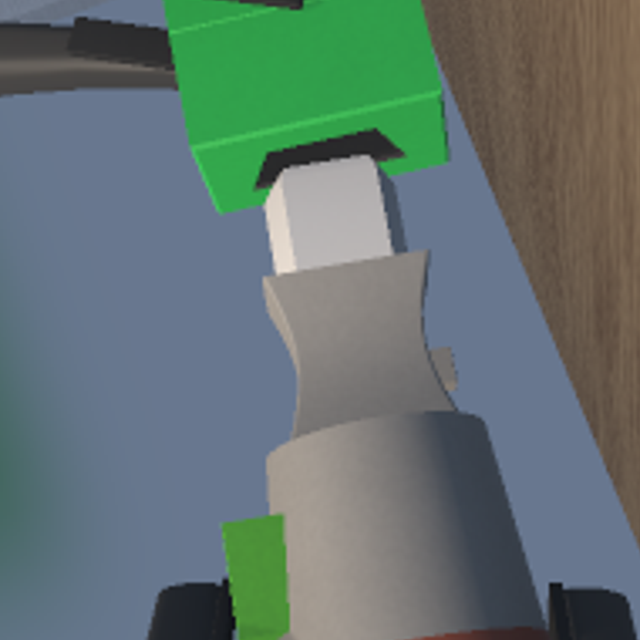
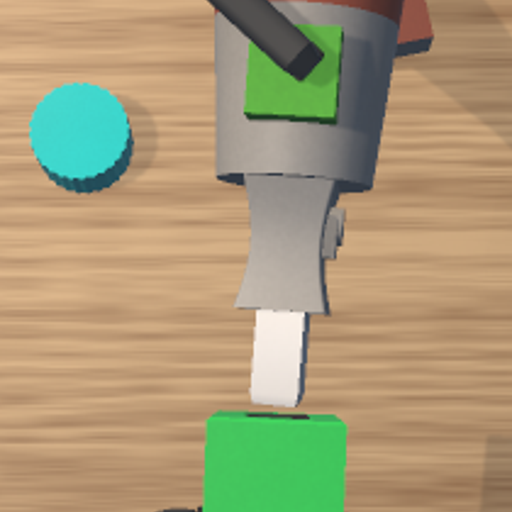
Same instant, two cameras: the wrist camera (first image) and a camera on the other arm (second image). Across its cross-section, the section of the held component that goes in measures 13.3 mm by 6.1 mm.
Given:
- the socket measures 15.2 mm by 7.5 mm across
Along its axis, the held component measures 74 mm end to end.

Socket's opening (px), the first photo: (325, 157)
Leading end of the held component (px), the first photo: (326, 171)
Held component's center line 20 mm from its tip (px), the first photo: (361, 362)
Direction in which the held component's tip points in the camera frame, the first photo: [-0.16, -0.94, 0.31]
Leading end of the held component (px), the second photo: (276, 403)
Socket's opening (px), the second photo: (276, 415)
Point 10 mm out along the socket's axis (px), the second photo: (279, 337)
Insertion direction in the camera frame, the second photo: [-0.04, 1.00, -0.02]
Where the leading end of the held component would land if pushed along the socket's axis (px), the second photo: (276, 415)
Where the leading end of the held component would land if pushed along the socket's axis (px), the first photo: (323, 157)
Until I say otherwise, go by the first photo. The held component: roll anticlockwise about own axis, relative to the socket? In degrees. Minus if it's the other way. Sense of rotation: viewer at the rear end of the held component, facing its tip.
-4
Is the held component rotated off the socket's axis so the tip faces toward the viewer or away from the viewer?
Toward
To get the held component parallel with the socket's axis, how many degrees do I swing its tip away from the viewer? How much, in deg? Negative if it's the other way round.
2
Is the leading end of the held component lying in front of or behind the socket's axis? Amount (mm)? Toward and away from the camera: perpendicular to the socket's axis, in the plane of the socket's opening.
In front, 0.1 mm
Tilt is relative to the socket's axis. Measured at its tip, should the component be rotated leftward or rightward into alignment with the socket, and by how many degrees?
Leftward, 2°
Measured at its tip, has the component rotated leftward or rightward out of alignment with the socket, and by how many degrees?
Rightward, 2°
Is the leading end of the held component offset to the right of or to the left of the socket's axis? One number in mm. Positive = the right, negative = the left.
-0.2
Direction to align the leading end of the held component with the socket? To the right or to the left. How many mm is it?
Right, 0.2 mm
